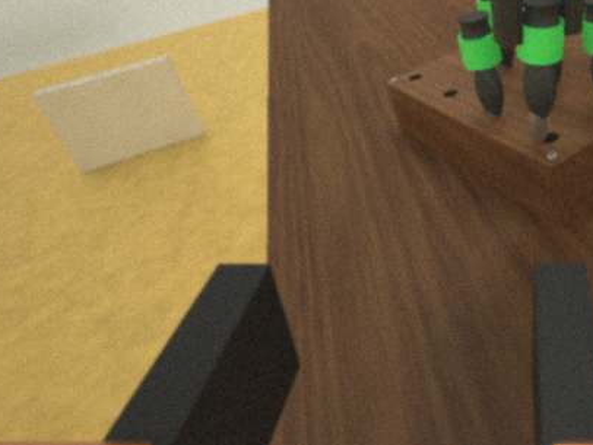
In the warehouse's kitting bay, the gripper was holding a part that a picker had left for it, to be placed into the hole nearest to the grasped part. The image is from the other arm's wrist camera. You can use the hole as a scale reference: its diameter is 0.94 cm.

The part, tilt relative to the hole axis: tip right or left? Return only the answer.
left
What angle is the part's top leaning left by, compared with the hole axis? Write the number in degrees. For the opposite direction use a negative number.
-9
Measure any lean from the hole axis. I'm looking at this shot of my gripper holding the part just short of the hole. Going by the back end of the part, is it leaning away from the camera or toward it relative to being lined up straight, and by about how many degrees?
Toward the camera, 3°
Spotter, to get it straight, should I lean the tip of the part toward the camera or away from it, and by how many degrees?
Toward the camera, 3°
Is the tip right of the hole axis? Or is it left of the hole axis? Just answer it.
left
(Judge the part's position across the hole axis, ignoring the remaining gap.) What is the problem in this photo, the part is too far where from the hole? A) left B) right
A
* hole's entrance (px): [549, 137]
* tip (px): [538, 141]
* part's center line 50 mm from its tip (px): [540, 48]
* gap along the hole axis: 0.7 mm
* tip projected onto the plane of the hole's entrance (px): [538, 142]
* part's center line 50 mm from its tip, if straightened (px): [521, 48]
